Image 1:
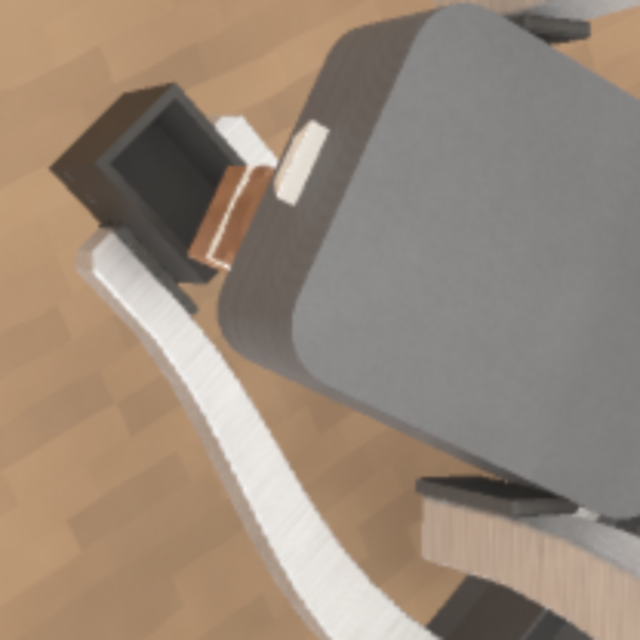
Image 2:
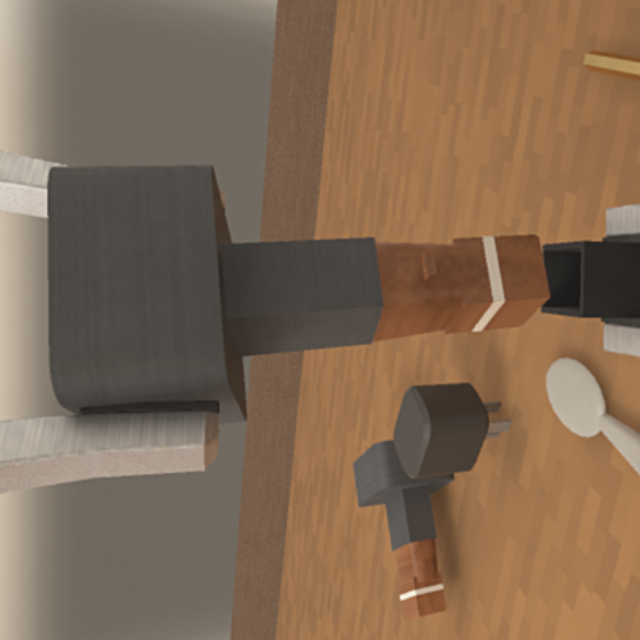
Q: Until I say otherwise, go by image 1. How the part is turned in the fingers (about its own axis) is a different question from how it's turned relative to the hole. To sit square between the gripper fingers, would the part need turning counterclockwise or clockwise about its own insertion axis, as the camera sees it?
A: Counterclockwise

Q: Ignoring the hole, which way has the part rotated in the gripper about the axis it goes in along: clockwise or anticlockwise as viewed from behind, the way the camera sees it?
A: clockwise

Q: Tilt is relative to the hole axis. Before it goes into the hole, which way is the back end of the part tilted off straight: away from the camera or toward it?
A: The back end is tilted 5° toward the camera.

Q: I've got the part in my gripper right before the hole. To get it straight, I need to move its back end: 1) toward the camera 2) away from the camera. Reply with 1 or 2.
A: 2

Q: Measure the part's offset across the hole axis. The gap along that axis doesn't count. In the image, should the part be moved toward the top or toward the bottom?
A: Top

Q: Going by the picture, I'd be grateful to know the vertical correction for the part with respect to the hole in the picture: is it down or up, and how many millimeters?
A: Up, 9.3 mm

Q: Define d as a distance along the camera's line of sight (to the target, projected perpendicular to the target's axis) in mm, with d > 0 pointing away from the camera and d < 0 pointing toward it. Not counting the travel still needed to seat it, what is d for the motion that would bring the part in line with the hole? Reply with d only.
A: -7.3

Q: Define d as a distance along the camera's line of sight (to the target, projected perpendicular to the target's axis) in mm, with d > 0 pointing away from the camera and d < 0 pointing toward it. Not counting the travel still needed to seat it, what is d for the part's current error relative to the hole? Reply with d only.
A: 7.3

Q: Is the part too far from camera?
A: Yes

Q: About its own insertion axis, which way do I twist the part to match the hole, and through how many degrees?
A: Clockwise, through 20 degrees.

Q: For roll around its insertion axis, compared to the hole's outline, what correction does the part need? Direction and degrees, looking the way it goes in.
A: Clockwise 20°
